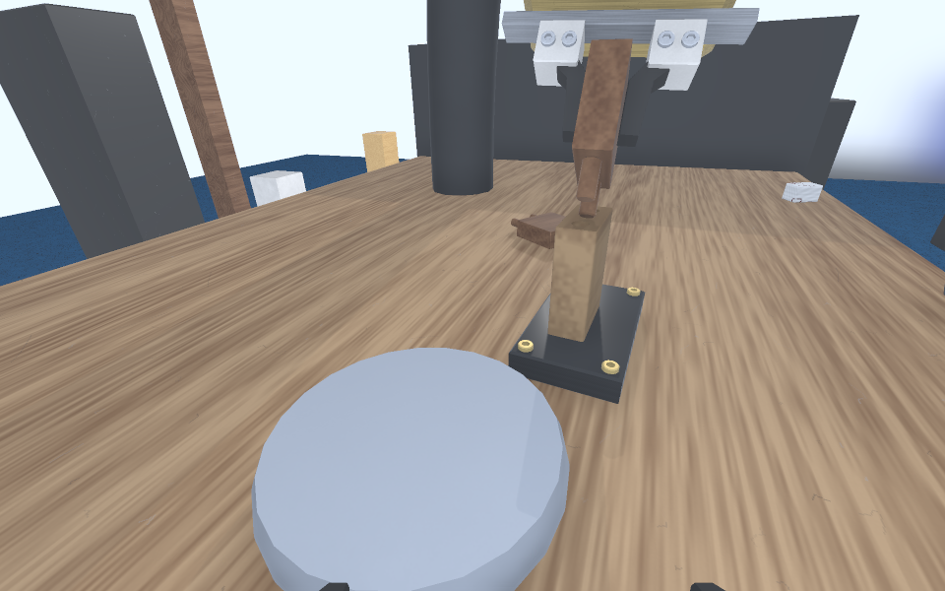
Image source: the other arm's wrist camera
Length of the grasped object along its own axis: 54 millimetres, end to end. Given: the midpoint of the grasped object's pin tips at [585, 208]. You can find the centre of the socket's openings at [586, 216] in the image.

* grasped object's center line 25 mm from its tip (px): [597, 144]
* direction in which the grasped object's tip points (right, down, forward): [-0.19, 0.98, -0.04]
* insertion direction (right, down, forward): [0.02, 0.89, 0.46]
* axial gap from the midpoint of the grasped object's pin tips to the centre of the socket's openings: 7.2 mm
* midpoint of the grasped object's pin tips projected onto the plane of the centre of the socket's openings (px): [583, 226]
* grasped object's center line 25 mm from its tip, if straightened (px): [593, 137]
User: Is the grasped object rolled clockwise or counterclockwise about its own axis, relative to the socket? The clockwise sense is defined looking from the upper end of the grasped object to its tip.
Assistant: counterclockwise
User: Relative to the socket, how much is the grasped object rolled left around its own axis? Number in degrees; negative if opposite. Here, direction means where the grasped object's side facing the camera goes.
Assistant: -6.1
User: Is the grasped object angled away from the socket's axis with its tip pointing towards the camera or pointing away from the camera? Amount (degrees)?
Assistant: 32.0° towards
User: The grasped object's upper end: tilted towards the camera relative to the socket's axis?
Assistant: no
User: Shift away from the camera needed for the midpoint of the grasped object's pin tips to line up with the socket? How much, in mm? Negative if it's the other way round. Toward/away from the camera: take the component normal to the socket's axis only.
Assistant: 13.7
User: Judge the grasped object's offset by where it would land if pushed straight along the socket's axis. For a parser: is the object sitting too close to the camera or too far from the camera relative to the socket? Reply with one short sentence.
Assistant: It is too close to the camera.
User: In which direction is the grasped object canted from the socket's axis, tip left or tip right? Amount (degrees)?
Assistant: 3.8° left
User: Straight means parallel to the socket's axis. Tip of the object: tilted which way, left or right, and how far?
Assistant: 3.8° to the left
